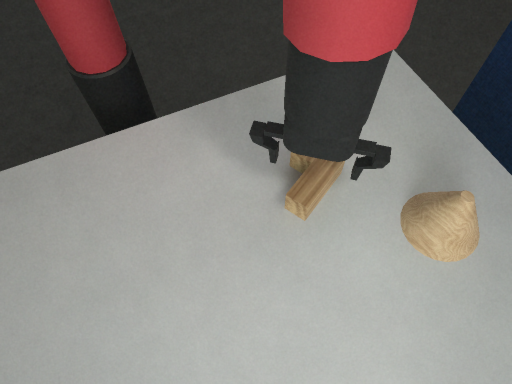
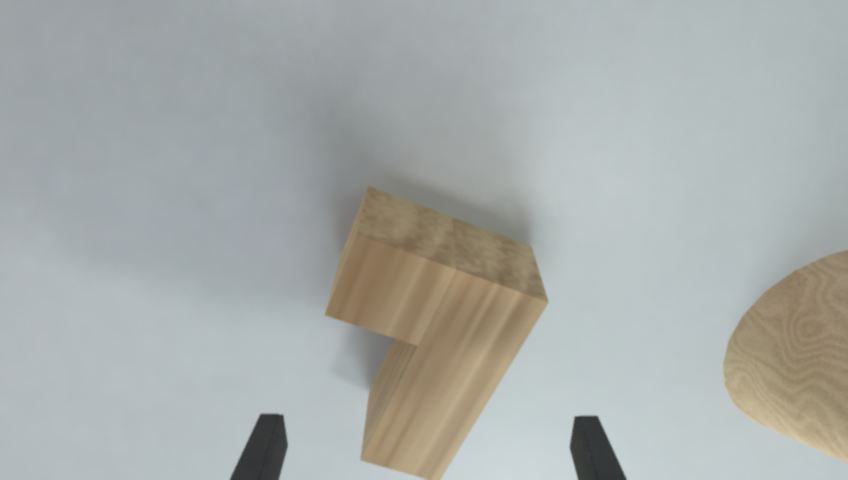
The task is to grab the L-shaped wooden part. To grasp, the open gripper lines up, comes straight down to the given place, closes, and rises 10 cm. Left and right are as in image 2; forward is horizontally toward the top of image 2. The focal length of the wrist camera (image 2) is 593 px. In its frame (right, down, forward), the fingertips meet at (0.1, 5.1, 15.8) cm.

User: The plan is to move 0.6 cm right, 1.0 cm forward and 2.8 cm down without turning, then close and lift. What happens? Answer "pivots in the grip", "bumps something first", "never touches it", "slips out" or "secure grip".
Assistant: secure grip

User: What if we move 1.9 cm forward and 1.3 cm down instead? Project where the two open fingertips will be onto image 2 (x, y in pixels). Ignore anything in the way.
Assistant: (289, 343) and (571, 345)

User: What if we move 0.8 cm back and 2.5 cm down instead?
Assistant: (306, 388) and (551, 389)
